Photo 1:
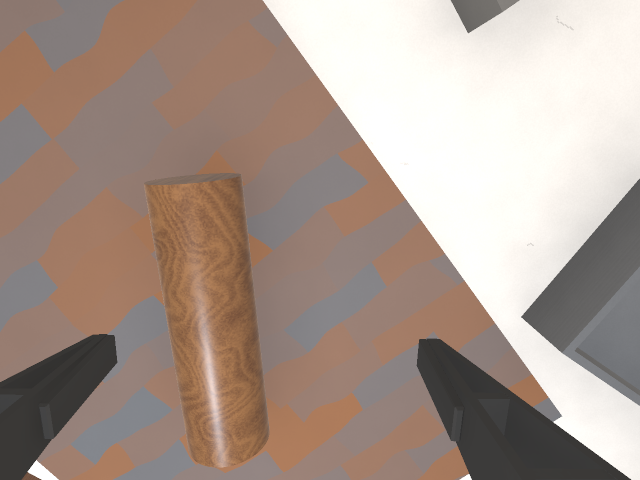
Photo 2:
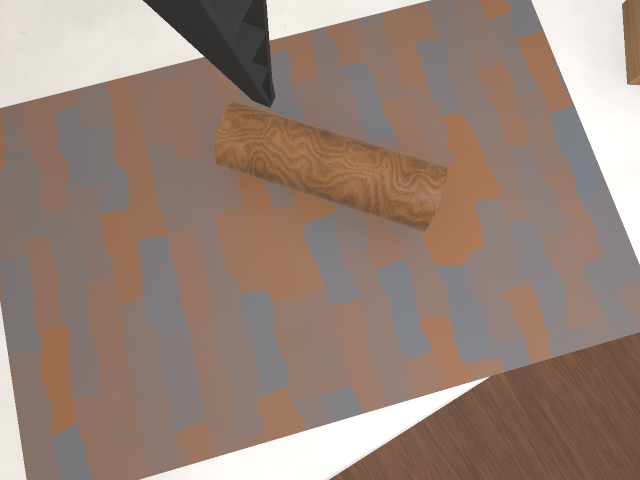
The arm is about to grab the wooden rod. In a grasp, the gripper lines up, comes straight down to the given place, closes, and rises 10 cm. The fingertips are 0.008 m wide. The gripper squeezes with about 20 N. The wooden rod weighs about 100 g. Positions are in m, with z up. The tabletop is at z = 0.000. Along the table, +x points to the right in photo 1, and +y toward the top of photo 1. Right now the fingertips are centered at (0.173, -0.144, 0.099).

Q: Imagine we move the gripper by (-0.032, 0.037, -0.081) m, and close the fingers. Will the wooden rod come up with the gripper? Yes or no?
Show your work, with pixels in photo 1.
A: Open fingertips: (115, 177) and (303, 182)
Their height above the table: 0.018 m
Way in: clear.
The fingers overlap it by 0.022 m from their tips.
Width at the pads: 0.039 m
Once gripped, the pads press on it head-on.
Weight: about 100 g
Center of mass: (213, 318), 0.064 m horizontally from the middle of where it's gripped
The pads can hold that.
Answer: Yes

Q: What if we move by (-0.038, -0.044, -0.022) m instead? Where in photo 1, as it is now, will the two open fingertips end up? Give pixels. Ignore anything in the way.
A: (48, 433) and (285, 434)

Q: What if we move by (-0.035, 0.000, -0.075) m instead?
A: (111, 263) and (296, 266)
